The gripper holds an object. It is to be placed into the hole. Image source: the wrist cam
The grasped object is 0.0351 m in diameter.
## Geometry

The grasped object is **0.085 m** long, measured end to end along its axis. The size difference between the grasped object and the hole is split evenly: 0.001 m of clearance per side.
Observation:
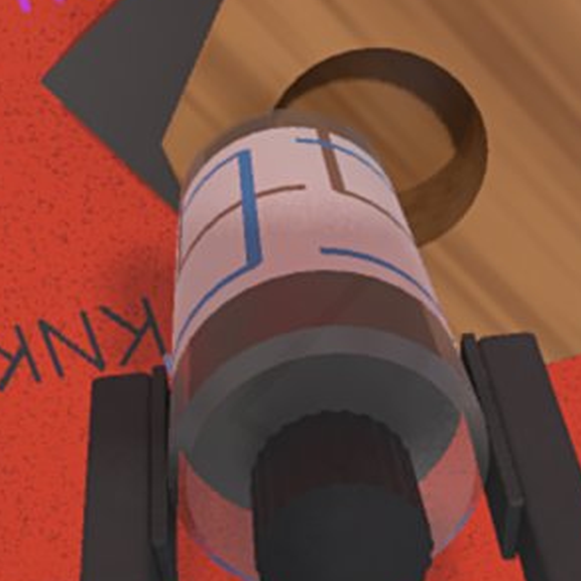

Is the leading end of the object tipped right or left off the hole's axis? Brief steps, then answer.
Leading end at (285, 204)
50 mm back along its center line: (312, 364)
If it were straight, that would be at (266, 366)
The difference has a component of 46.0 px right
At about 7.95 px/mm, that's 46.0 / 7.95 = 5.8 mm
Its rear end leans asin(5.8 / 50) = 7° that way, so its leading end points left
So: left
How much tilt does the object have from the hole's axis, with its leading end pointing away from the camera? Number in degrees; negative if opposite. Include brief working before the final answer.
Leading end at (285, 204)
50 mm back along its center line: (312, 364)
If it were straight, that would be at (266, 366)
The difference has a component of 1.7 px toward the camera
At about 6.86 px/mm, that's 1.7 / 6.86 = 0.2 mm
Its rear end leans asin(0.2 / 50) = 0° that way
So: 0
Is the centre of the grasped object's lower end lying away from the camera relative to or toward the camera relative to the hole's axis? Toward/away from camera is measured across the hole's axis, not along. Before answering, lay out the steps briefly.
Leading end at (285, 204), hole at (375, 155)
Gap along the axis ≈ 1.9 mm
Pushed straight in, it lands at (285, 199)
Its miss has a component of 46.5 px away from the camera
Scale that way ≈ 5.54 px/mm
Offset = 46.5 / 5.54 = 8.4 mm
So: away
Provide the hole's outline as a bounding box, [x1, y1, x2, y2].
[263, 47, 488, 256]
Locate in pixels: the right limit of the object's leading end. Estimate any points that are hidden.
(377, 202)
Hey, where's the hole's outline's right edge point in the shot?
(487, 159)
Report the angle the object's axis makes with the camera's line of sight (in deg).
24°
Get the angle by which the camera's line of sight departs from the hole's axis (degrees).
22°
